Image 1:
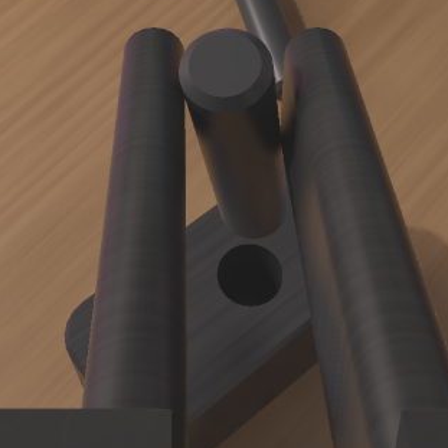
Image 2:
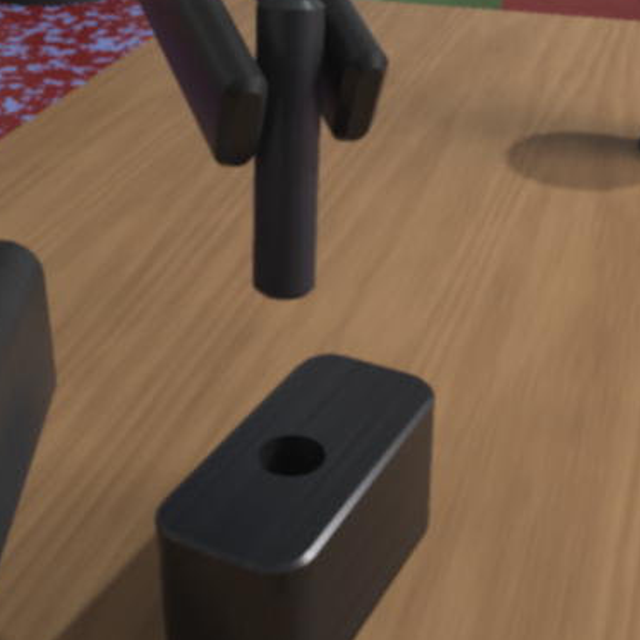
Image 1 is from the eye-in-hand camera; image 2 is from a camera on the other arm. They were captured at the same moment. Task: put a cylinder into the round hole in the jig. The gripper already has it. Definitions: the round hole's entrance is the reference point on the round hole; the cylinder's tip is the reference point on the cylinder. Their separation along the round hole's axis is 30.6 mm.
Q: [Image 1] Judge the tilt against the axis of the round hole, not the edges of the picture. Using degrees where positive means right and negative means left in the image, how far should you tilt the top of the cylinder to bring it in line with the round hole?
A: 5°
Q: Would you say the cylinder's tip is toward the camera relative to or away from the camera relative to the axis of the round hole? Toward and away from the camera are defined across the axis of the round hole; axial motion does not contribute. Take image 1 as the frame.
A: toward
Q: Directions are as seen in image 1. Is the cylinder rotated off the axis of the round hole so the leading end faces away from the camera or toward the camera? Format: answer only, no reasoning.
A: away
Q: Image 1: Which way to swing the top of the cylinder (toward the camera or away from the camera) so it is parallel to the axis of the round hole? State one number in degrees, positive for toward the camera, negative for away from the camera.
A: -8
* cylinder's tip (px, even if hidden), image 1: [254, 208]
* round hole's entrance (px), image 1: [249, 274]
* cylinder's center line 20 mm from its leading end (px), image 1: [243, 157]
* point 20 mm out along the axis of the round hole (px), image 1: [252, 225]
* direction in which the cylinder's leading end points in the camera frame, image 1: [0.14, 0.48, 0.87]
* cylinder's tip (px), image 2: [283, 291]
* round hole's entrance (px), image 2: [291, 455]
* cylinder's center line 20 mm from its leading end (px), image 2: [286, 169]
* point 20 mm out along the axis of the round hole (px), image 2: [289, 355]
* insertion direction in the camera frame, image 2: [0.01, 0.88, 0.47]
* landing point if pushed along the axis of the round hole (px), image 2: [287, 447]
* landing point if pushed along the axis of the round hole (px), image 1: [249, 286]
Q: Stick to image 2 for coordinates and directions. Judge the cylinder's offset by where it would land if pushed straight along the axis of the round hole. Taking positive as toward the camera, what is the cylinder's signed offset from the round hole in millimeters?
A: -2.2 mm
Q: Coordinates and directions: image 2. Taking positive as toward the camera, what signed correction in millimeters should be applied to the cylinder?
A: +2.2 mm
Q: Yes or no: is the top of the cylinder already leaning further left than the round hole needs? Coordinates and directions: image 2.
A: no
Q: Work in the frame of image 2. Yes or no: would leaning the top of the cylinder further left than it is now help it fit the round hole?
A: yes
